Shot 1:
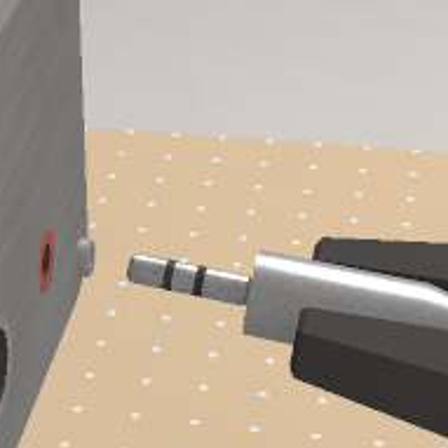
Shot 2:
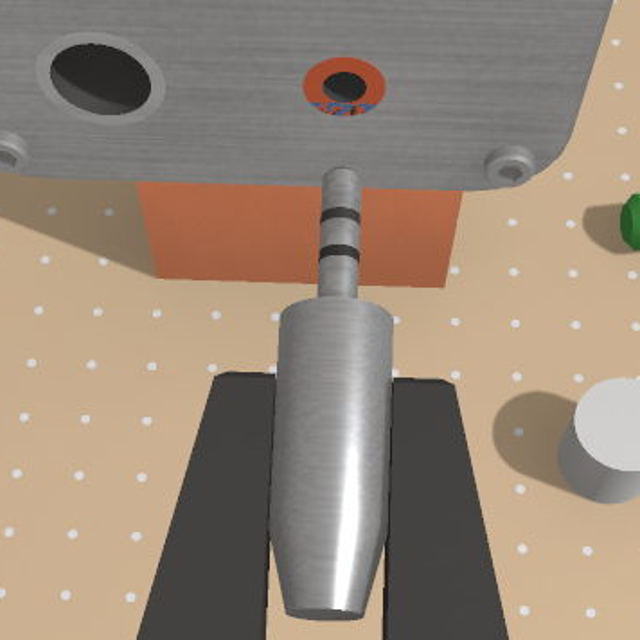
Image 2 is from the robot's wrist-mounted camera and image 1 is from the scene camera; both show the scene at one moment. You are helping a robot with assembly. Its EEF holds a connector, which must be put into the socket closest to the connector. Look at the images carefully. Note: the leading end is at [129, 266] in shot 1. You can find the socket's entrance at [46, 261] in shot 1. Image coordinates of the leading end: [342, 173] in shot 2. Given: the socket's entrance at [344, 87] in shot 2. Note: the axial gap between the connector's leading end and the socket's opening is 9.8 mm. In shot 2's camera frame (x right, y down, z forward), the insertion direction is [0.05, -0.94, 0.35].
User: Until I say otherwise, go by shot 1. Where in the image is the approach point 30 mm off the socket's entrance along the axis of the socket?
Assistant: [308, 285]
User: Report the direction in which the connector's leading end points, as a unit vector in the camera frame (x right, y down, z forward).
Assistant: [-0.95, -0.19, 0.24]
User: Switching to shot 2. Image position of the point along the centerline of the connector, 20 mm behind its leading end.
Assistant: [333, 386]
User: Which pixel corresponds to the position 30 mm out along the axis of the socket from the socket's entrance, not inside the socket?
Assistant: [332, 377]
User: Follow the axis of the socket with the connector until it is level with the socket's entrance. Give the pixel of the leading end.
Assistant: [345, 85]
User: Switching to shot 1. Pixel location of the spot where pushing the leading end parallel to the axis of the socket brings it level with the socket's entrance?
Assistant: [46, 258]
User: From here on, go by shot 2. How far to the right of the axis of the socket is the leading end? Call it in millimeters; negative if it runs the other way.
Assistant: 0.1
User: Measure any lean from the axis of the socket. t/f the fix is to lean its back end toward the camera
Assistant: true
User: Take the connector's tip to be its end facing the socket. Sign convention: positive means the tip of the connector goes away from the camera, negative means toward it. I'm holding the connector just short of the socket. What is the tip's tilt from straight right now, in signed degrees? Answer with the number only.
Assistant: -7.5
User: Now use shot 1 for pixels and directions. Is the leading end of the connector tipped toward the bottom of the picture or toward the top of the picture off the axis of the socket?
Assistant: Up
